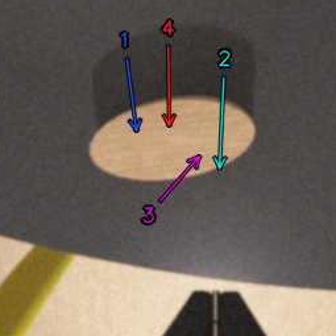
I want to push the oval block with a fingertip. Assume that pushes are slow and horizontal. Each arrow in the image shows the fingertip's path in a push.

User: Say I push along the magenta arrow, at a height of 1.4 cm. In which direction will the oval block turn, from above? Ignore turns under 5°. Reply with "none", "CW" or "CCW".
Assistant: CCW
